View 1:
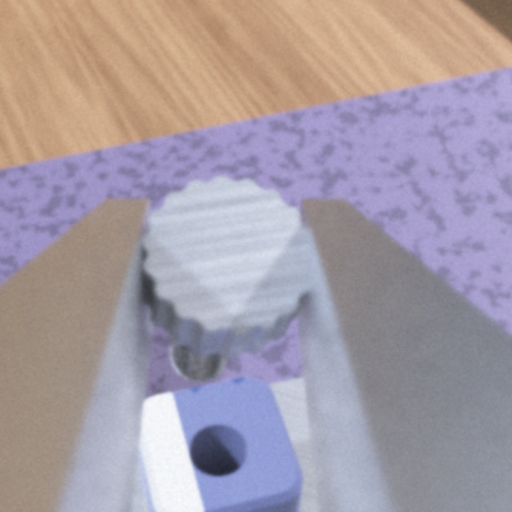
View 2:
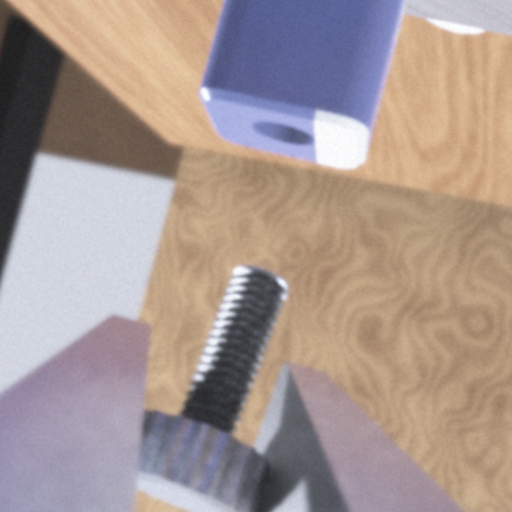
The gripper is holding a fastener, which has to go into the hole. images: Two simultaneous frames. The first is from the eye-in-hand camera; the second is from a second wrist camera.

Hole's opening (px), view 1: [218, 450]
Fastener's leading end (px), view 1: [198, 355]
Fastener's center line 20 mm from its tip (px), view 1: [217, 293]
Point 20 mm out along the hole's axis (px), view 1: [217, 366]
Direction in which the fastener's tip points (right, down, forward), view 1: [-0.14, 0.53, 0.84]
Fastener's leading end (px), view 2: [261, 279]
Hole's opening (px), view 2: [283, 133]
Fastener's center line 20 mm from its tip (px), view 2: [210, 415]
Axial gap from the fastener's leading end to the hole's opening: 19.1 mm
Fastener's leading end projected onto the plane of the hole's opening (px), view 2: [298, 143]
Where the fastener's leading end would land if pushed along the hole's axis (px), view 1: [200, 435]
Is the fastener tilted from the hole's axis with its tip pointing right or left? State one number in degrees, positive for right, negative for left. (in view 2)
5
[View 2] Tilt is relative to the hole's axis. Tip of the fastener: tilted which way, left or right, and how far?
5° to the right
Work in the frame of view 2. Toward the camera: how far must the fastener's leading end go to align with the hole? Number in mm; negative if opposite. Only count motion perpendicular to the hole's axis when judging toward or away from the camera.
2.9
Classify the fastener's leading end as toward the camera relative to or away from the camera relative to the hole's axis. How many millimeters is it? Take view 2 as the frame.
Away, 2.9 mm
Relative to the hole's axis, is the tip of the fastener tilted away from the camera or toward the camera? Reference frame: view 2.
Away
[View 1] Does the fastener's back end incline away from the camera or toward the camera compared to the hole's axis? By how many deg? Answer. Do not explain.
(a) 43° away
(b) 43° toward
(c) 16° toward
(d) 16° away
c
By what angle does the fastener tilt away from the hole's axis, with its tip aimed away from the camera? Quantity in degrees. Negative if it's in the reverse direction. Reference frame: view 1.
16
